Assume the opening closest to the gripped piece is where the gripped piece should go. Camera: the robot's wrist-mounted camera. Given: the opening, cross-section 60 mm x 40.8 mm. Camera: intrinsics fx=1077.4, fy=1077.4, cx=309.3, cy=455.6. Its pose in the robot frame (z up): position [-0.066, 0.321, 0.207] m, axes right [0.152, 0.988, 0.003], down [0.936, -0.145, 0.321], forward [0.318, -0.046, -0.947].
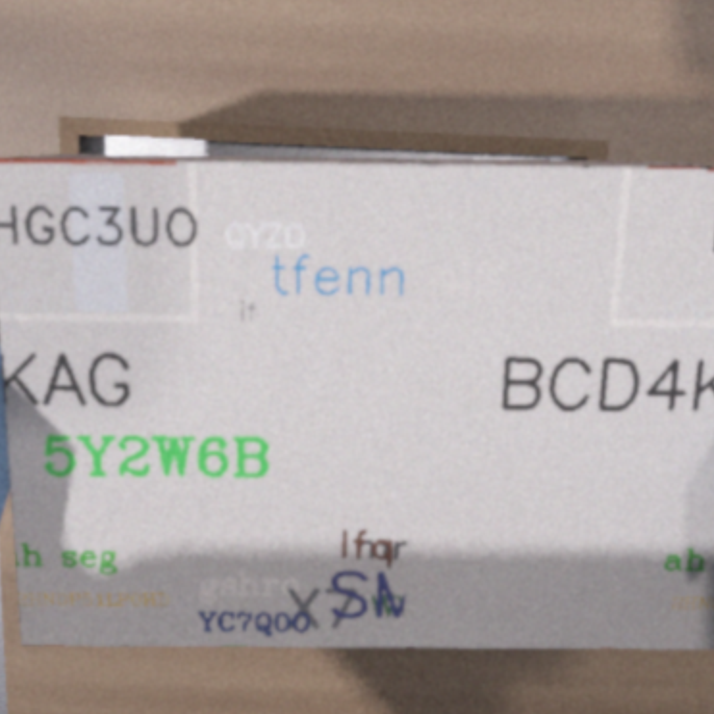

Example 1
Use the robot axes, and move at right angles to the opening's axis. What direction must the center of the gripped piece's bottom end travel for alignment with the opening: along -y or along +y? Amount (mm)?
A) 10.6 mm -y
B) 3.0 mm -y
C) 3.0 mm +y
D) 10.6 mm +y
B
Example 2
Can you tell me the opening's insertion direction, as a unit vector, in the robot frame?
[0.00, 0.00, -1.00]
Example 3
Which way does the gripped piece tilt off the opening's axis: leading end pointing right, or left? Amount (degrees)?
left, 1 deg
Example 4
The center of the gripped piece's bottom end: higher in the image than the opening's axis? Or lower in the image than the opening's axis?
higher
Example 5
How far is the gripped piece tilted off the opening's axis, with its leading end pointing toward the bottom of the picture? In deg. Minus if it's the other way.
+2
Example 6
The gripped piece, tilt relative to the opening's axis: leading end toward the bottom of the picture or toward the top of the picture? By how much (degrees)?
down, 2 deg
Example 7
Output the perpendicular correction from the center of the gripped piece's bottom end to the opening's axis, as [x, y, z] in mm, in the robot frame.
[0.3, -3.0, 0.0]
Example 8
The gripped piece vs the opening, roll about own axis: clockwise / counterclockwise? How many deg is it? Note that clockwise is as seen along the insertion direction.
counterclockwise, 2 deg
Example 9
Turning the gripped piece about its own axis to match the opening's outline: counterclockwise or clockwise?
clockwise
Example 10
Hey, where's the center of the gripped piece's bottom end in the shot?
(358, 357)
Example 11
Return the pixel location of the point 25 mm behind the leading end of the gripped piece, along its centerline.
(376, 418)
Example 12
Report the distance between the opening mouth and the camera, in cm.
13.3 cm
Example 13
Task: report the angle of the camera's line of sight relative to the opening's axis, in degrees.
12 deg
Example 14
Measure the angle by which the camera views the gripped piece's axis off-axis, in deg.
12 deg
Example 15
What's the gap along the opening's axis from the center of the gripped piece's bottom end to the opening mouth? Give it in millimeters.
Unclear from nearly end-on: roughly 13 to 28 mm. A look from the side would settle it.
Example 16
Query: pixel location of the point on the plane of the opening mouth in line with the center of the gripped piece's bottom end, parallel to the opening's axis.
(350, 312)
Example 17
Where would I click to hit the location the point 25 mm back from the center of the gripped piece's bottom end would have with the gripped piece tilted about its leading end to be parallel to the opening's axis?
(373, 431)
